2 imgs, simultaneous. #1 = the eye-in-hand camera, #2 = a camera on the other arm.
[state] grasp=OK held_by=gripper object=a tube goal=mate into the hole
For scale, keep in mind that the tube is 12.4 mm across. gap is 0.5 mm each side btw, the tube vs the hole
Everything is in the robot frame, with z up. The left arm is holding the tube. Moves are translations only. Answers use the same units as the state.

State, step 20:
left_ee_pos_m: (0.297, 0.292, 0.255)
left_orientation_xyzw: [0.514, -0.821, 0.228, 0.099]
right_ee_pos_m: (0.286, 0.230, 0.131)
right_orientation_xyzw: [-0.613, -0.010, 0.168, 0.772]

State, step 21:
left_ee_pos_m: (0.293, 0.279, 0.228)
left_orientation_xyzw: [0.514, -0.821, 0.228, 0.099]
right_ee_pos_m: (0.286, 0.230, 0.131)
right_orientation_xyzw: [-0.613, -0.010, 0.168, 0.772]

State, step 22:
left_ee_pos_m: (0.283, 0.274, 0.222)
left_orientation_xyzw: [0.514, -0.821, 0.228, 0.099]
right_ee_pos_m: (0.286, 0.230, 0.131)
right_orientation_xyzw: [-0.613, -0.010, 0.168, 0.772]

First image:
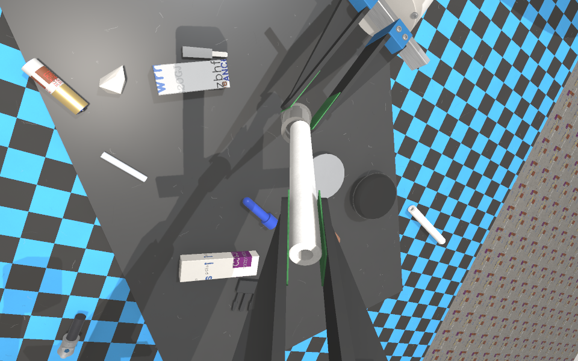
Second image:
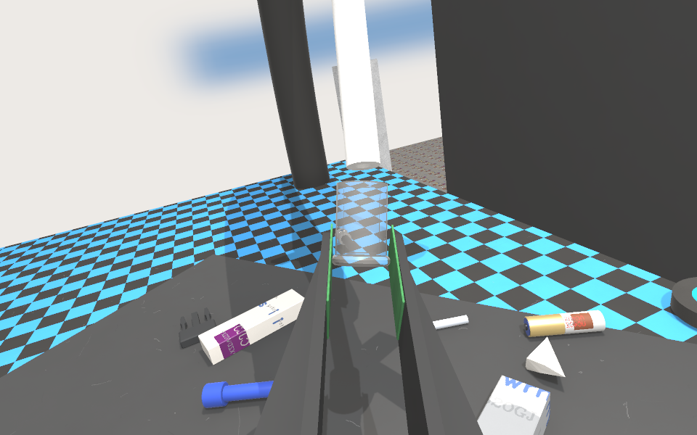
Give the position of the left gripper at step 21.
(0.293, 0.279, 0.228)
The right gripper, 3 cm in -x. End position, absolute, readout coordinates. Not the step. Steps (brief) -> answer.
Now at (0.286, 0.230, 0.131)
Move by (-0.030, 0.000, 0.000)
x: 0.286 - 0.030 = 0.256
y: 0.230 + 0.000 = 0.230
z: 0.131 + 0.000 = 0.131
So: (0.256, 0.230, 0.131)
